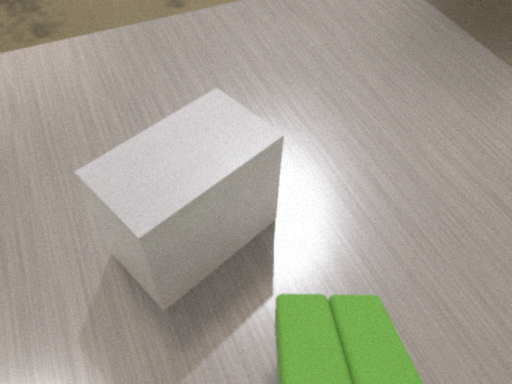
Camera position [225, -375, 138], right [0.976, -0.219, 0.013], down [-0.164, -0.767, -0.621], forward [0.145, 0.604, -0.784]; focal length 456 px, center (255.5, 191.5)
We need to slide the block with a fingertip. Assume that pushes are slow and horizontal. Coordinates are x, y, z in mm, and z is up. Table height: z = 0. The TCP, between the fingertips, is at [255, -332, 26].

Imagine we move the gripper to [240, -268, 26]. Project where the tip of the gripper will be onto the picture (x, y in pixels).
[224, 146]

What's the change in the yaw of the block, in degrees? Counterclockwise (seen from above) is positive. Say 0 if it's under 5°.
45

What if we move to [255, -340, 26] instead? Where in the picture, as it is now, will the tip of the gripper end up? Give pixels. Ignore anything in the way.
[335, 340]

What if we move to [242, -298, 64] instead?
[247, 120]
